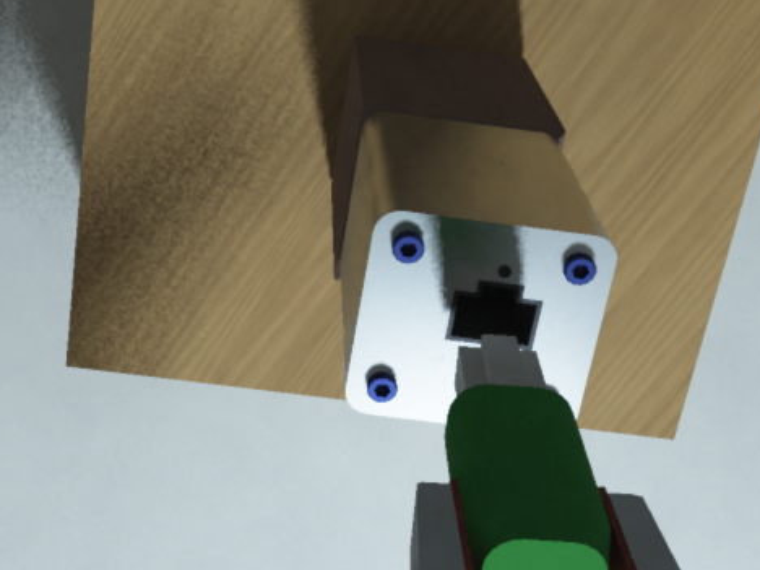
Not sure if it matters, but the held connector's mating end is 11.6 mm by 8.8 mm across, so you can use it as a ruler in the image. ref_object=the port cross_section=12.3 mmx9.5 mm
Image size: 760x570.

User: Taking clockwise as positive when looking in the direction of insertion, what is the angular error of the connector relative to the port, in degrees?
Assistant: -4°
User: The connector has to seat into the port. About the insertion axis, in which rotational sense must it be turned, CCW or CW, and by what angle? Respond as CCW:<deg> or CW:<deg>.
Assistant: CW:4
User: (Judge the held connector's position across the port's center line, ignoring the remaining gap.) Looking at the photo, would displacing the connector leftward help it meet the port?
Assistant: No
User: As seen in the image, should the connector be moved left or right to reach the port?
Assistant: Right
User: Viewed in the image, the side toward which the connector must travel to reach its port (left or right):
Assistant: Right
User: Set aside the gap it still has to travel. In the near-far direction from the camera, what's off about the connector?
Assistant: It's too far from the camera.
